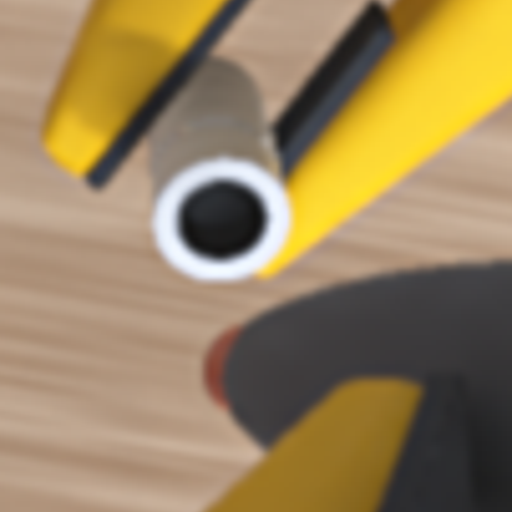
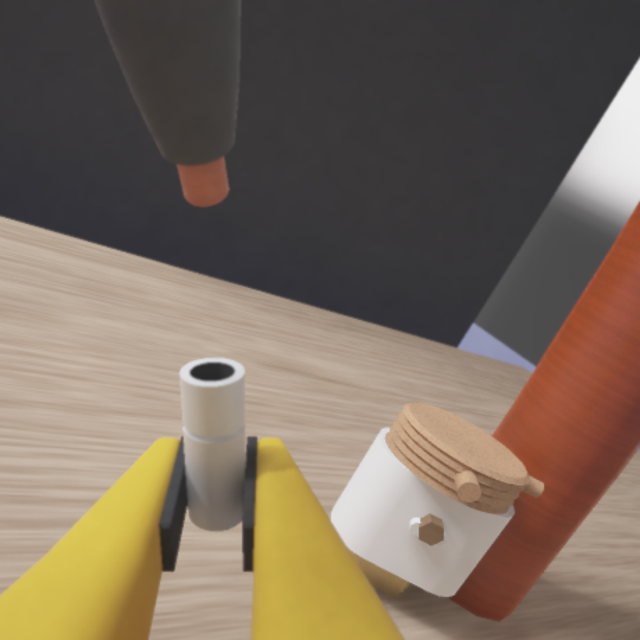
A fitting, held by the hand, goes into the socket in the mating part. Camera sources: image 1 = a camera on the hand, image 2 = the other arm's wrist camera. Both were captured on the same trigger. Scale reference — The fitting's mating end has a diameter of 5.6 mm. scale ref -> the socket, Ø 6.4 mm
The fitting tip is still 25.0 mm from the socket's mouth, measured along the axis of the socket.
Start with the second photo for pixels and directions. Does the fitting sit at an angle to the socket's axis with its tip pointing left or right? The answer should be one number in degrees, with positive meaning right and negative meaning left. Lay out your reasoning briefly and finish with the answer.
Tip at (206, 192)
20 mm back along its center line: (175, 30)
If it were straight, that would be at (199, 12)
The difference has a component of 23.8 px left
At about 9.44 px/mm, that's 23.8 / 9.44 = 2.5 mm
Its back end leans asin(2.5 / 20) = 7° that way, so its tip points right
Answer: +7
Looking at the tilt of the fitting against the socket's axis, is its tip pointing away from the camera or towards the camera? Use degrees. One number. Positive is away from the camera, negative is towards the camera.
+27
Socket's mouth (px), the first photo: (222, 220)
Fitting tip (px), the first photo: (244, 368)
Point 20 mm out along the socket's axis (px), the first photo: (240, 337)
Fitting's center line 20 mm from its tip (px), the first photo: (392, 391)
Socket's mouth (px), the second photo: (212, 371)
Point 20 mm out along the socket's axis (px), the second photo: (206, 231)
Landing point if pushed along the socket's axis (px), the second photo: (213, 371)
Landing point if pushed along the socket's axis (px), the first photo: (221, 218)
